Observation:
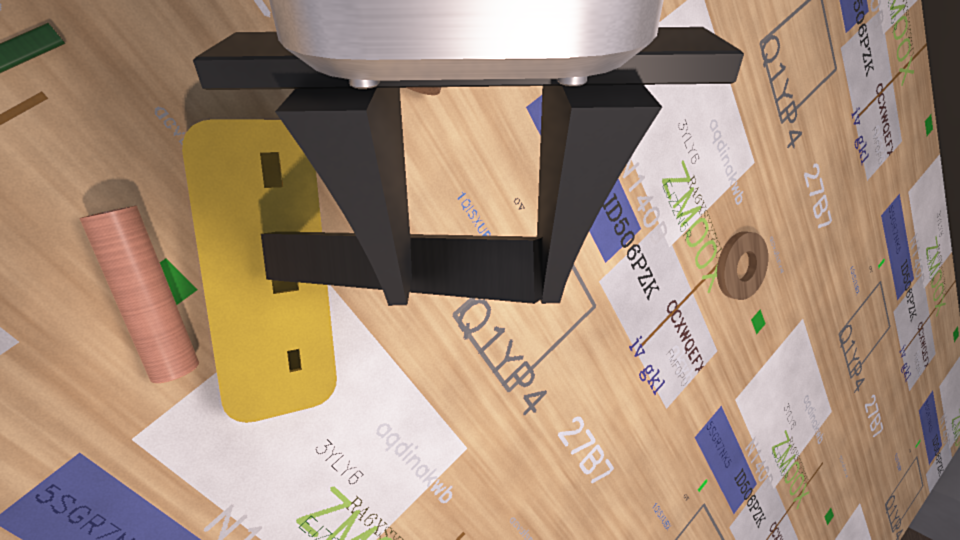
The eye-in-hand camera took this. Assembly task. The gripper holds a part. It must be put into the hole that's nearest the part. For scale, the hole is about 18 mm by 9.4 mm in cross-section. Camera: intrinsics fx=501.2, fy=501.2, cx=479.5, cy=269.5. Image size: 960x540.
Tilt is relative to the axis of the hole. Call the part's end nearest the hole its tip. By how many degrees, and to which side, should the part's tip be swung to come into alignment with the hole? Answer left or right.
32.4 degrees, right
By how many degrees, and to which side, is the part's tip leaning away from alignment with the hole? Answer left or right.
32.4 degrees, left
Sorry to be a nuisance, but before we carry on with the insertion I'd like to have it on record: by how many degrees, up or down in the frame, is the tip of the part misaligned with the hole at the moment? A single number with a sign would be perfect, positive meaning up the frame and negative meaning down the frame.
-2.6°
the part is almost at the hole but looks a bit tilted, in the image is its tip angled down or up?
its tip is angled down.
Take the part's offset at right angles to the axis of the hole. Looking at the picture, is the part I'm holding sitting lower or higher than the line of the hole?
higher
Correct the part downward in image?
Yes
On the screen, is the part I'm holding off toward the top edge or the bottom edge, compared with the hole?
top
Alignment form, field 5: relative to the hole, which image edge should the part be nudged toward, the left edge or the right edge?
Right edge
